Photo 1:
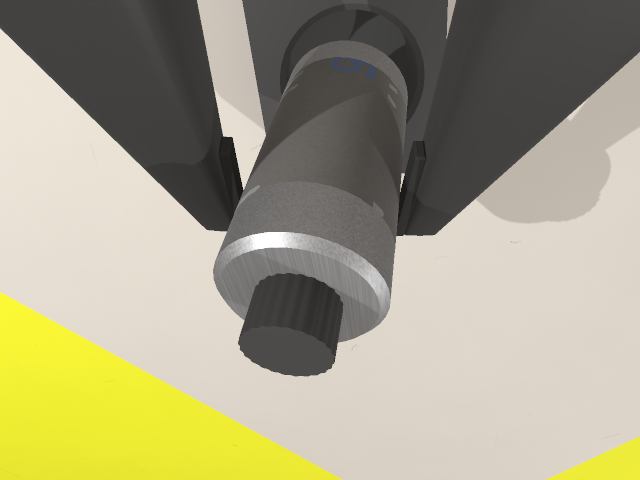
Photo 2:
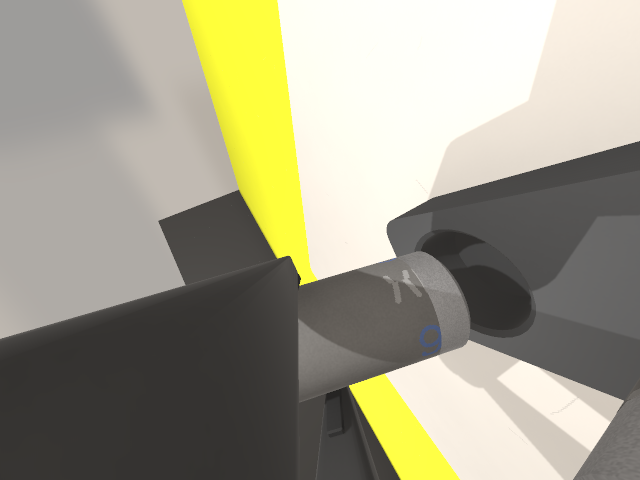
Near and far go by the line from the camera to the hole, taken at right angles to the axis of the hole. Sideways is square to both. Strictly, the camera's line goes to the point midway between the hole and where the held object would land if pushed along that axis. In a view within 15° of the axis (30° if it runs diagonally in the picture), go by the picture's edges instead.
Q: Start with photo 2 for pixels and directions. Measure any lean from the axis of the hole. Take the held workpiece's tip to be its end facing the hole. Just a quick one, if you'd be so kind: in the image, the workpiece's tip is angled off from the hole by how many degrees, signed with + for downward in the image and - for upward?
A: +16.5°

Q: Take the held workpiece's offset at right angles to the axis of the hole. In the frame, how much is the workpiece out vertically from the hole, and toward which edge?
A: 1.6 mm, toward the top edge

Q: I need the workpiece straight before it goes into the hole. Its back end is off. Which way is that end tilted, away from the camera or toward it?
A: Away from the camera.

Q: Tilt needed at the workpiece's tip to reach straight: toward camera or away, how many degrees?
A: Away, 5.5°

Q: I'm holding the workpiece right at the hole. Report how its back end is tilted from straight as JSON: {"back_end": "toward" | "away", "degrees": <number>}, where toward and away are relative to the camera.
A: {"back_end": "away", "degrees": 5.5}
